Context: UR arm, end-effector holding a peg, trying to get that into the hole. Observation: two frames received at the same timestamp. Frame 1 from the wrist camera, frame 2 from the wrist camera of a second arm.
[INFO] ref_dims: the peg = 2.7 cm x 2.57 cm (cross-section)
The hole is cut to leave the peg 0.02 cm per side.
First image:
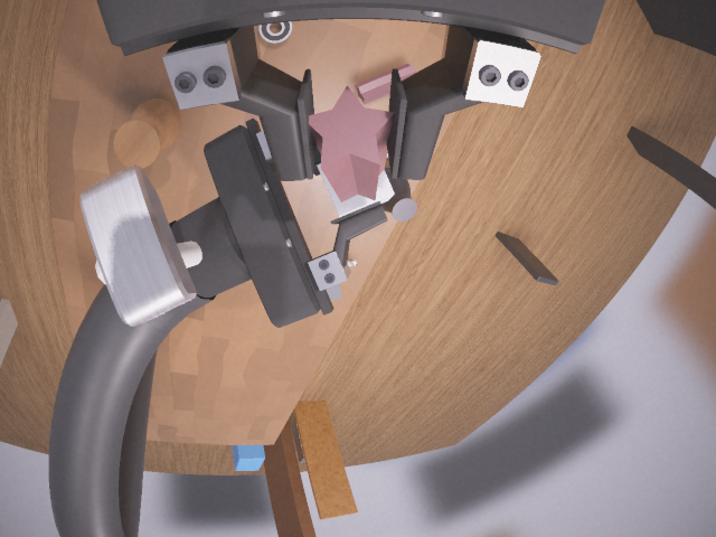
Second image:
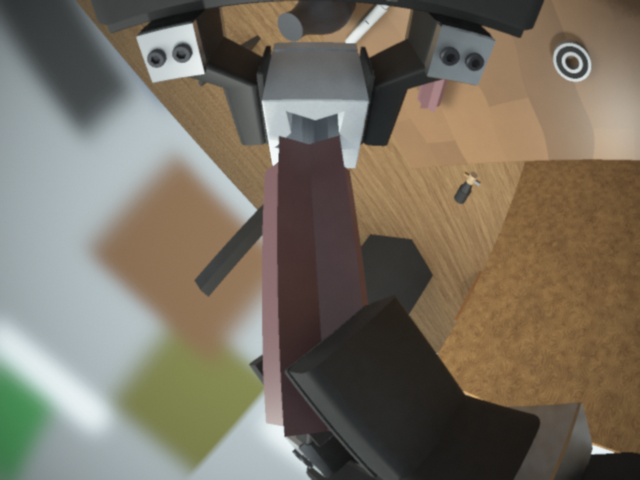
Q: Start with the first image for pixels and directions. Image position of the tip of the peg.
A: [357, 179]
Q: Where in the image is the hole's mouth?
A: [355, 178]
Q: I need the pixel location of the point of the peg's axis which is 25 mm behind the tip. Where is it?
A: [355, 166]
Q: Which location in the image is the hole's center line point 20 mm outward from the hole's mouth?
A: [355, 171]
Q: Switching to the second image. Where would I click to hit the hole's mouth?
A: [315, 138]
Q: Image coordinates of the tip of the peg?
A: [308, 162]
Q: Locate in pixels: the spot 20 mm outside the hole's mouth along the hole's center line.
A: [315, 188]
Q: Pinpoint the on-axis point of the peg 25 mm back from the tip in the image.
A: [312, 235]
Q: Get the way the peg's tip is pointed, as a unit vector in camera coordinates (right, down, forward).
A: [-0.06, -0.90, 0.43]
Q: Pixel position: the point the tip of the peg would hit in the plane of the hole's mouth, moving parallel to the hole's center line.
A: [308, 138]
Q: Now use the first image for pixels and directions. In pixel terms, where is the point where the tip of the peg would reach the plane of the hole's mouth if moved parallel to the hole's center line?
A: [357, 182]
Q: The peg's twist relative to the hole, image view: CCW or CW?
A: CW
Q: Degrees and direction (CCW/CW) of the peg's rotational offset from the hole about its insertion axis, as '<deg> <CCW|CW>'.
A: 2 CW
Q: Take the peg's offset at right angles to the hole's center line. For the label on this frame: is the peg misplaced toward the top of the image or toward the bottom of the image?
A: Bottom
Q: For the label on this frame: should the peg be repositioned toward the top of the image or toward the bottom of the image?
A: Top
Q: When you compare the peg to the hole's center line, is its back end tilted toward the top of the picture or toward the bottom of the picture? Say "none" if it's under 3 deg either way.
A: none
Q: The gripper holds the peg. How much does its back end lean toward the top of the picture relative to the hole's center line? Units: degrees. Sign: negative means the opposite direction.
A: 2
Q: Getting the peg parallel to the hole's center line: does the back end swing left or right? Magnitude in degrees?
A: 2 deg right
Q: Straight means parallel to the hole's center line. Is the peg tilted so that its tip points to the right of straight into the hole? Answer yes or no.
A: yes
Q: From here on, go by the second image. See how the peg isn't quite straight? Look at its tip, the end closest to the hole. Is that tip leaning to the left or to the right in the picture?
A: Left
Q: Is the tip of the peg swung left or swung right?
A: It's swung left.
